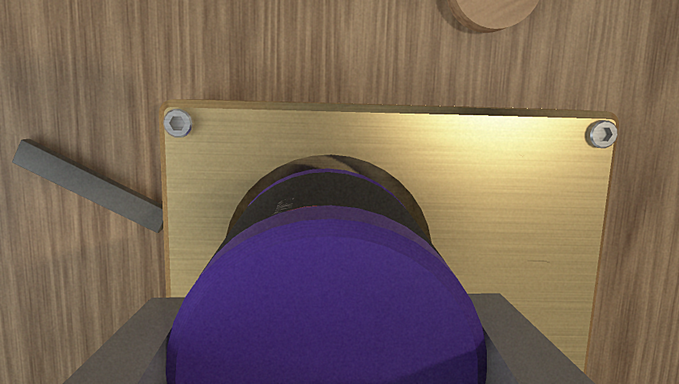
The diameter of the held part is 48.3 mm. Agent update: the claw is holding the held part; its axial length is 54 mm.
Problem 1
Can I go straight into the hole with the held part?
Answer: Yes. It's lined up and straight, so guide it straight in.
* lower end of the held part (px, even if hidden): (326, 261)
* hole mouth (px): (328, 258)
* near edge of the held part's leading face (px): (325, 175)
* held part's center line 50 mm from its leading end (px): (328, 368)
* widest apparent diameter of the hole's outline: 208 px
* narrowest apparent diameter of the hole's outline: 197 px
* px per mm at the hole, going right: 3.9
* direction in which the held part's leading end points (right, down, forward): [-0.03, -0.19, 0.98]
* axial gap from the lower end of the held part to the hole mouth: 1.4 mm
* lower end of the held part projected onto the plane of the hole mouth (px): (326, 259)
